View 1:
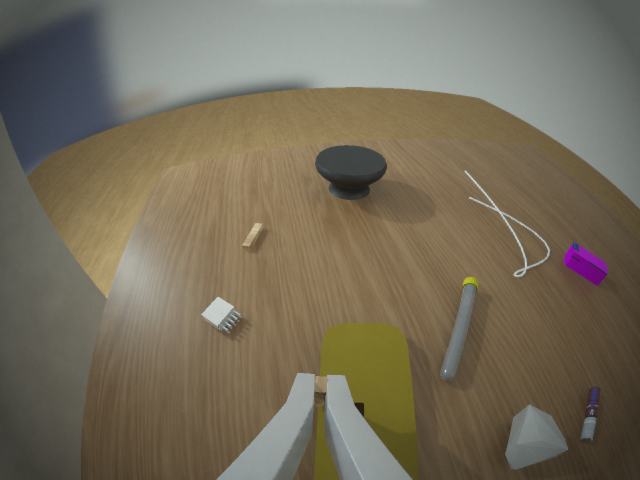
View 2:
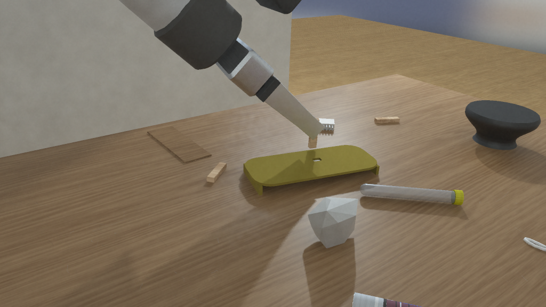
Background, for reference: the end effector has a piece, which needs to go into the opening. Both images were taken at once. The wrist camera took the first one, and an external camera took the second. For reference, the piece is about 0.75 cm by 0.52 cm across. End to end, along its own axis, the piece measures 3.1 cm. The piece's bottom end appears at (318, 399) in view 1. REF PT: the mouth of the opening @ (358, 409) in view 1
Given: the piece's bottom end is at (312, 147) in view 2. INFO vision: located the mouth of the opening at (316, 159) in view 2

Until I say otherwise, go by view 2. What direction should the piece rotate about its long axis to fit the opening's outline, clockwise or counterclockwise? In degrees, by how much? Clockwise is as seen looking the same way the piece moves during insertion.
0 degrees
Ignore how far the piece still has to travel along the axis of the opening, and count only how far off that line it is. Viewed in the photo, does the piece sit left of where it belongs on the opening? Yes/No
Yes
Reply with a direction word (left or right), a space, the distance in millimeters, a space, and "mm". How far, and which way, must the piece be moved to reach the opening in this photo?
right 6 mm
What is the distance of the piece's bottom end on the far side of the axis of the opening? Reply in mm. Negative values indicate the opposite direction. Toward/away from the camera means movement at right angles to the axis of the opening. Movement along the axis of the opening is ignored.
21
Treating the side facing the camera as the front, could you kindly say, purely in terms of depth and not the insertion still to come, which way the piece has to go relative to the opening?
Toward the front
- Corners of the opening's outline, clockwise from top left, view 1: (353, 402), (364, 402), (364, 417), (352, 417)
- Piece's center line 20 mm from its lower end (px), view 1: (320, 390)
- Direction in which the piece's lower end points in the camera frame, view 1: [-0.03, 0.73, 0.68]
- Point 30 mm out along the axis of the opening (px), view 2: (319, 131)
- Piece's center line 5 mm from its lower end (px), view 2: (312, 142)
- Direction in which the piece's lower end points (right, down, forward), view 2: [-0.05, 0.88, 0.47]
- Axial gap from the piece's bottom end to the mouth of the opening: 3 mm
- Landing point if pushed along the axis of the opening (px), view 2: (311, 149)
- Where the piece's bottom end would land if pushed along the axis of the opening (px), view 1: (318, 400)
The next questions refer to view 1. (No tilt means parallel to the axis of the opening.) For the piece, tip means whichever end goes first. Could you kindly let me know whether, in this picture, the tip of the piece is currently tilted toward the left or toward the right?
The tip is tilted toward the left.
